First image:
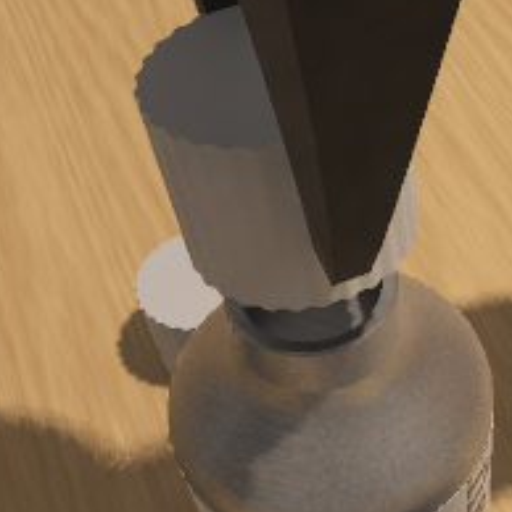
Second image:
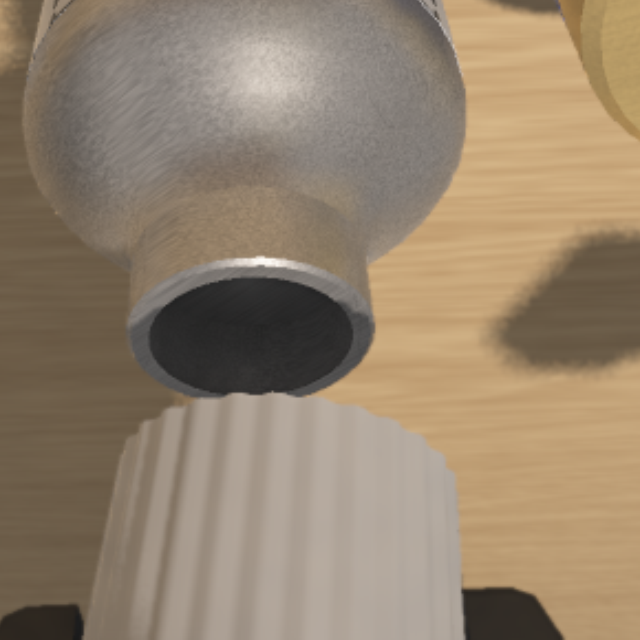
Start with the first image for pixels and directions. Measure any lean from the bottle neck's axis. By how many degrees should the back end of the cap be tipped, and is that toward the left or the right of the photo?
2°, toward the right.

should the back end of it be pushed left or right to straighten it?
right

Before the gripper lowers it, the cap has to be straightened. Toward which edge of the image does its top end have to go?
Right

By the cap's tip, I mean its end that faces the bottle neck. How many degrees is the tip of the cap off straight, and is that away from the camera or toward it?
7°, toward the camera

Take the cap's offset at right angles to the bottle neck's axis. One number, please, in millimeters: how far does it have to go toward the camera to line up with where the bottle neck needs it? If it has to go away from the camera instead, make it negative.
-3.1 mm

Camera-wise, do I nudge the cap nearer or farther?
farther
